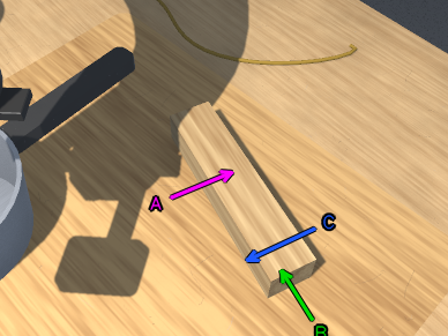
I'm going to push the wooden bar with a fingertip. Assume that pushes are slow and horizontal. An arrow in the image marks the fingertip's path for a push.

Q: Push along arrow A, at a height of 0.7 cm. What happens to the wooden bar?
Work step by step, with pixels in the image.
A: The push goes from [171, 197] to [231, 172].
In the image, it goes mostly right.
The center of mass is at [235, 191]. Projected to the push's height, it's at [234, 196].
The push's line passes above the center of mass.
Pushing right, above the center of mass, turns it clockwise.
Answer: It slides, and turns clockwise by about 30° (seen from above).
